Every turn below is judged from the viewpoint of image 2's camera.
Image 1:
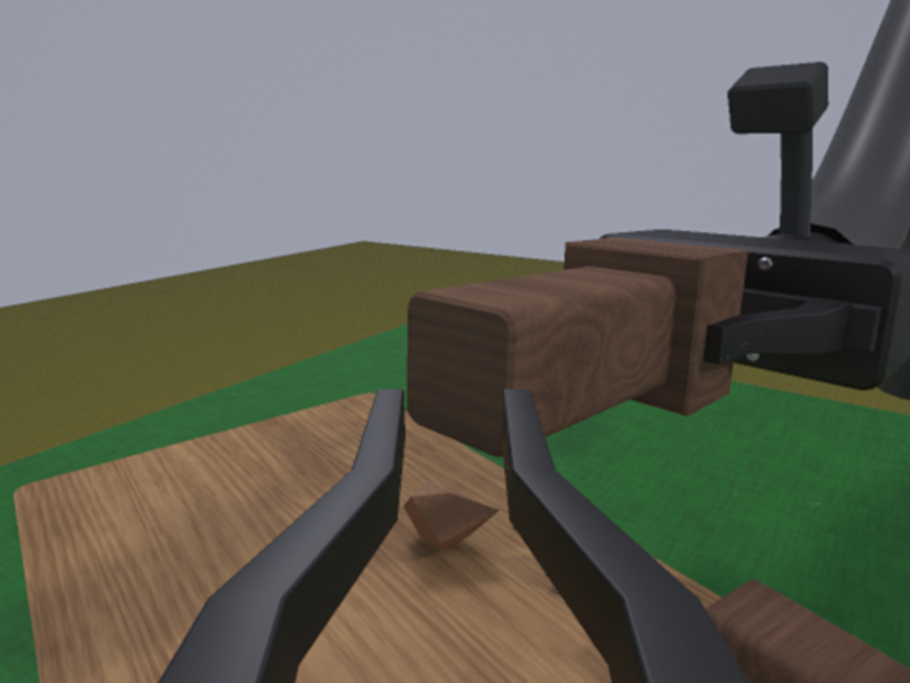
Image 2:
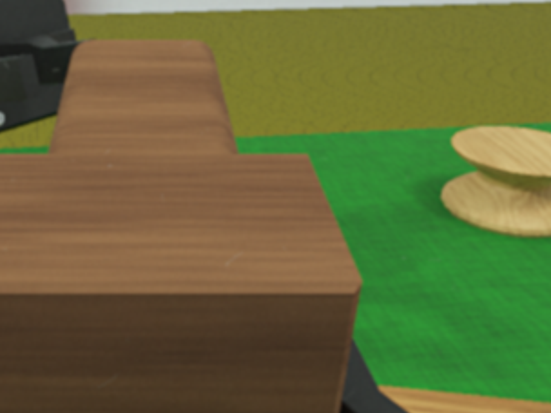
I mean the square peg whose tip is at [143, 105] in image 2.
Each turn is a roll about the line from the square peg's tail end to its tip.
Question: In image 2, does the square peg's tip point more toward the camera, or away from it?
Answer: away
